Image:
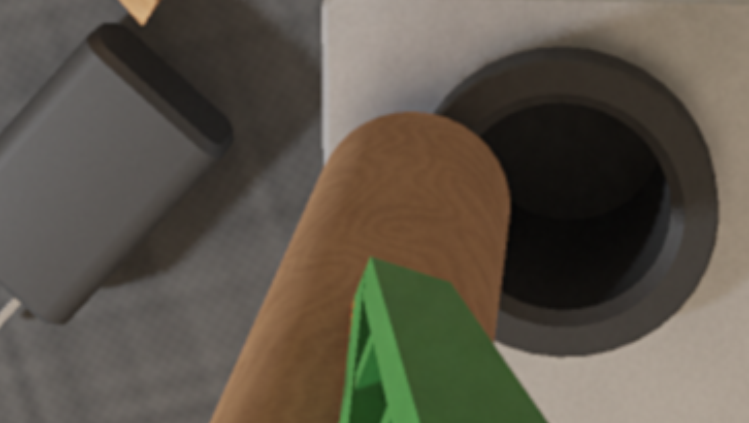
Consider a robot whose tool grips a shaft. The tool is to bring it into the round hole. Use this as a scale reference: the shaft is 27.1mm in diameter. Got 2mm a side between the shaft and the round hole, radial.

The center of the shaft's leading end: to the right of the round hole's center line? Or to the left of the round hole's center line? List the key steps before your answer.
Tip at [414, 199], round hole at [560, 212]
Gap along the axis ≈ 1.9 mm
Pushed straight in, it lands at [416, 194]
Its miss has a component of 145.1 px left
Scale that way ≈ 7.07 px/mm
Offset = 145.1 / 7.07 = 20.5 mm
Answer: Left
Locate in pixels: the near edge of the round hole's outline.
[582, 108]
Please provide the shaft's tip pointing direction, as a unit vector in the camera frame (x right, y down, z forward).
[0.09, -0.21, 0.97]
